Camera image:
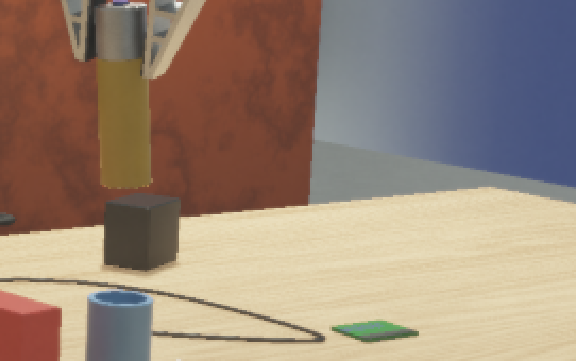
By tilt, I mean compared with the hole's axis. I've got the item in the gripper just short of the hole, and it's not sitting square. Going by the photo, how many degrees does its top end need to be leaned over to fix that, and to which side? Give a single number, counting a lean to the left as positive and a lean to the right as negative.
-4°

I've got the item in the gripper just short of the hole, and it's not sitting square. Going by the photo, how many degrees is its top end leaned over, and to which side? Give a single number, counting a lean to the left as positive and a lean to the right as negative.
4°
